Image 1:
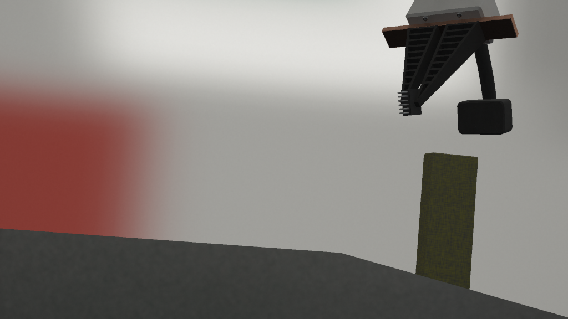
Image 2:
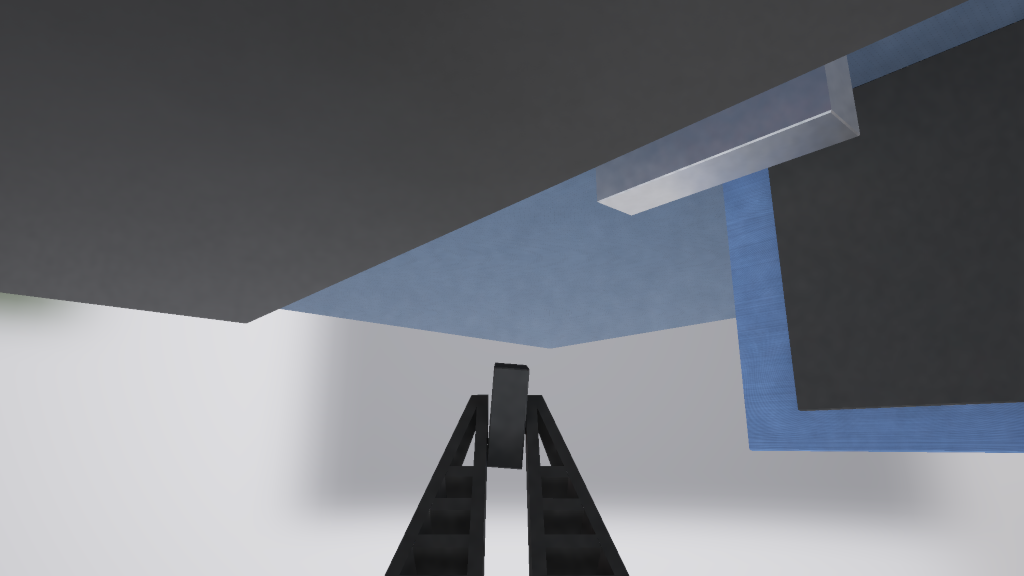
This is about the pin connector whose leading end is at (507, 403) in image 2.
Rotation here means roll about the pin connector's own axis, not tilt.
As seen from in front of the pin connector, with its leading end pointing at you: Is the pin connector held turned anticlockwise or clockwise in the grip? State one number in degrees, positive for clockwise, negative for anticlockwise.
-4
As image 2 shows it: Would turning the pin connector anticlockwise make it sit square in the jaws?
yes
